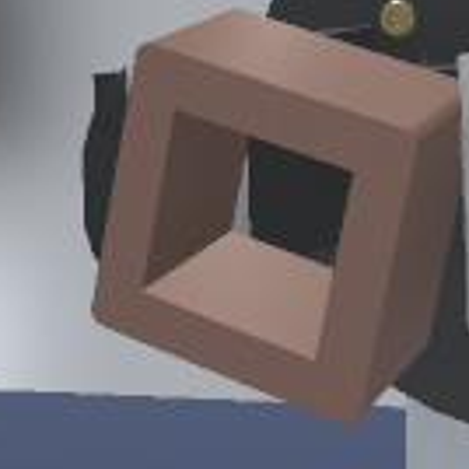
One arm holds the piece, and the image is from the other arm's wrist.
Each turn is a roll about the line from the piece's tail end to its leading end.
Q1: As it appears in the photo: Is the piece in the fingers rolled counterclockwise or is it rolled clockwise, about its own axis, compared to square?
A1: Clockwise
